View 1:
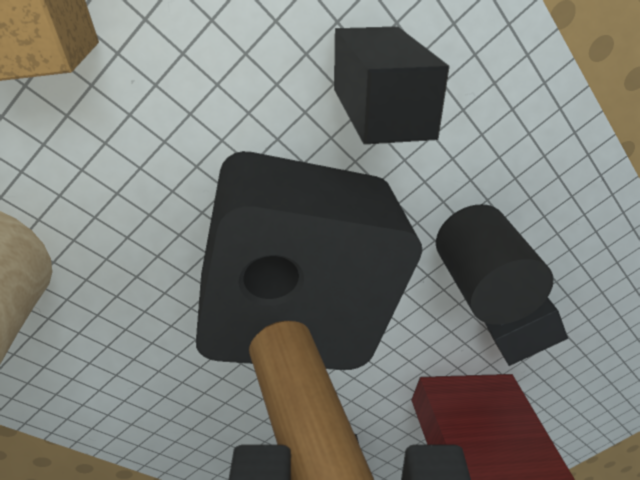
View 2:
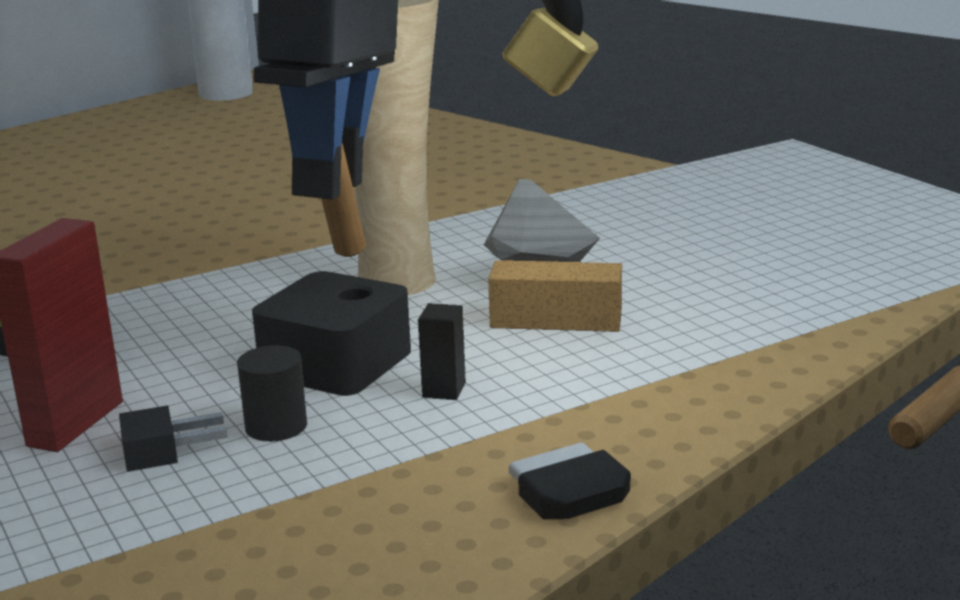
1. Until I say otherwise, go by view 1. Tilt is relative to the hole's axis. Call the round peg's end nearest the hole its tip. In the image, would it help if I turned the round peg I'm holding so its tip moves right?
Yes

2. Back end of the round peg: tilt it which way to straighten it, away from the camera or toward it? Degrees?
Toward the camera, 4.9°

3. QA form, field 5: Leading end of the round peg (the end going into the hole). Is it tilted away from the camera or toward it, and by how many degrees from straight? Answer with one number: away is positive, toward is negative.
-4.9°
